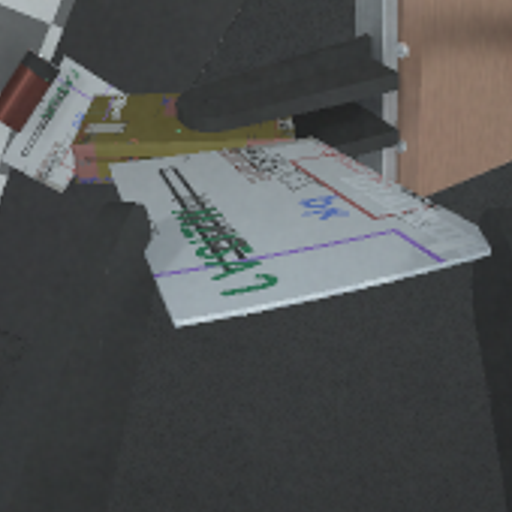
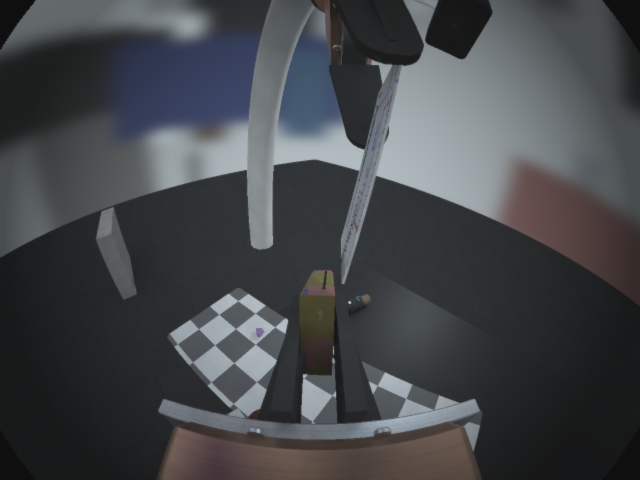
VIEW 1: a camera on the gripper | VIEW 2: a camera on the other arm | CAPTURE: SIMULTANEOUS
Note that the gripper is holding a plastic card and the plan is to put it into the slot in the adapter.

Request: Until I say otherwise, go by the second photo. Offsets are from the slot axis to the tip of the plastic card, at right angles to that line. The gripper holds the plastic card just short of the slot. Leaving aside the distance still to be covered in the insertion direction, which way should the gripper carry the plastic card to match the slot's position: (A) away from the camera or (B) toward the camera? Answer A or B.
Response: A
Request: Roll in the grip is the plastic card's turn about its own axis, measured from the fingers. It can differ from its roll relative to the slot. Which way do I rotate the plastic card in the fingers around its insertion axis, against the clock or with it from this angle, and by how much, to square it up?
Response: With the clock, 4°
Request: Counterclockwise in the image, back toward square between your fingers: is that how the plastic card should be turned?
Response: No
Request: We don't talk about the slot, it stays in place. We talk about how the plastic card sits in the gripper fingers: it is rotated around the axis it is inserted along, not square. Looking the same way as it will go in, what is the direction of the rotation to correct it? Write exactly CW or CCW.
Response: CW
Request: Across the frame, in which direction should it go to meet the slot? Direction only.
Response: left
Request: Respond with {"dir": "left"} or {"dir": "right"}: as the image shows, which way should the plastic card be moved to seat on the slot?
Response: {"dir": "left"}
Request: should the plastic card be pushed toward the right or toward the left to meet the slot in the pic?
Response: toward the left
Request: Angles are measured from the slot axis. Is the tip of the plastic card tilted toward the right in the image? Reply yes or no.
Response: no
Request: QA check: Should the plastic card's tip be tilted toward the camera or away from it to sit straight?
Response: The tip should be tilted 17° toward the camera.
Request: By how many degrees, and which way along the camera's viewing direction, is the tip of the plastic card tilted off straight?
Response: 17° away from the camera
